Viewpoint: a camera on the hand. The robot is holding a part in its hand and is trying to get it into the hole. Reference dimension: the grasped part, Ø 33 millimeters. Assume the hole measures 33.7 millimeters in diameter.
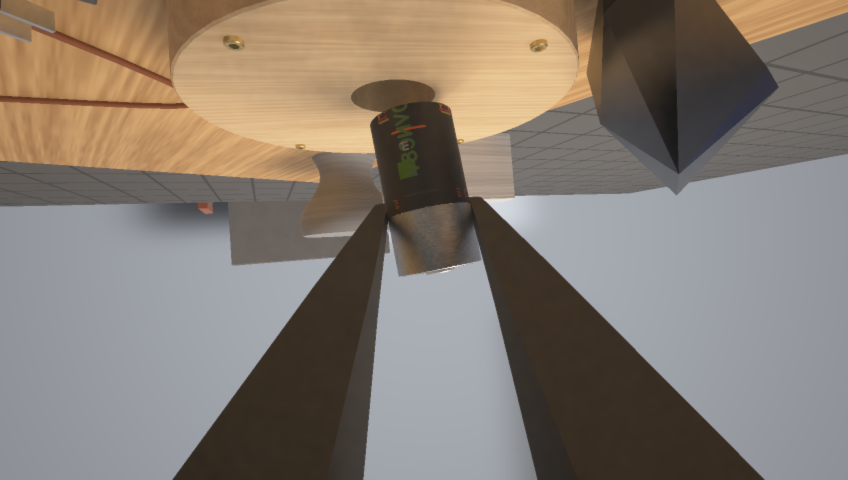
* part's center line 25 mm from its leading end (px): (422, 179)
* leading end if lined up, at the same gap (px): (395, 120)

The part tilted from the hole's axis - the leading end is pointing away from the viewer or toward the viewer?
away

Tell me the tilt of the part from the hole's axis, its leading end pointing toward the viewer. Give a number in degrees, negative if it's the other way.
-2

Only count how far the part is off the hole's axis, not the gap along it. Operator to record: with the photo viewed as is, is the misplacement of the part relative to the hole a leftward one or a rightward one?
Rightward

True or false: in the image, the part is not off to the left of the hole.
True
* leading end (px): (410, 119)
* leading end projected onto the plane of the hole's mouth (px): (408, 96)

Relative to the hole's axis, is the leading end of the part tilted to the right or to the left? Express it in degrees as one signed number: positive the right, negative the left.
-7

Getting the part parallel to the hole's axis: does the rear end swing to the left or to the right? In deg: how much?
7° left

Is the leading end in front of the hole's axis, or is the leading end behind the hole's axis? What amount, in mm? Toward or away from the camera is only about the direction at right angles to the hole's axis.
0 mm

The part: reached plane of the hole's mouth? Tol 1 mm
no
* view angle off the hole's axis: 69°
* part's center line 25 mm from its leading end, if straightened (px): (415, 181)
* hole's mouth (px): (393, 97)
